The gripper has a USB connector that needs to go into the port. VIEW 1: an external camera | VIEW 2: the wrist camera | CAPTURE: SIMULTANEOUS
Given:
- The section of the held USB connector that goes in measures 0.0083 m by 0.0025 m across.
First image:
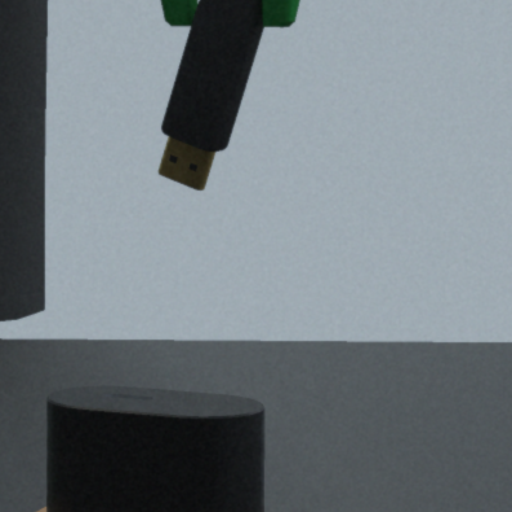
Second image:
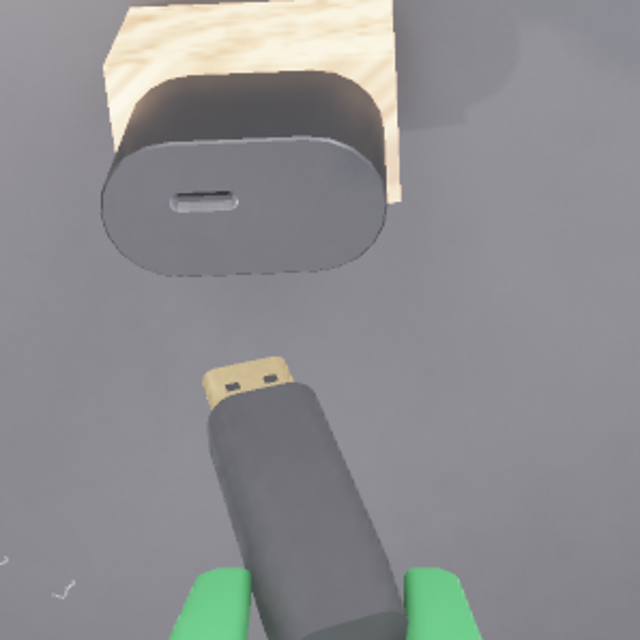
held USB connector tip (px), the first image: (180, 181)
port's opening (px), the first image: (129, 396)
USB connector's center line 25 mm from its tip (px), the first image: (226, 31)
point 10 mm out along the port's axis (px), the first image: (129, 334)
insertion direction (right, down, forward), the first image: [0.00, 1.00, 0.10]
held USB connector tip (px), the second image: (243, 371)
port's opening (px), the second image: (203, 201)
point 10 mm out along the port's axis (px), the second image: (193, 246)
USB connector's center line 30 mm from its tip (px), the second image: (335, 619)
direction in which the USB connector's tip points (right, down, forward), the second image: [-0.34, -0.40, 0.85]
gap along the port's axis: 34.7 mm
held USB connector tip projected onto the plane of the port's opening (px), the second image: (268, 189)
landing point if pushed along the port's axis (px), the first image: (179, 399)
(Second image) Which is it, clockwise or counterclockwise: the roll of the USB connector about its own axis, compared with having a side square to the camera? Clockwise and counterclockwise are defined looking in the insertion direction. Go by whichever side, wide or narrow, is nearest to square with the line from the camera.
clockwise
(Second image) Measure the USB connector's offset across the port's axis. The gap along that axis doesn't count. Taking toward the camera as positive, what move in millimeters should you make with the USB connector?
-3.3 mm
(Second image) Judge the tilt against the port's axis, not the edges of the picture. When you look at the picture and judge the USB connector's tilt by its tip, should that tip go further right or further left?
The tip should go further right.
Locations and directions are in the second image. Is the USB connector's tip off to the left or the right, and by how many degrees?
The left, 18°
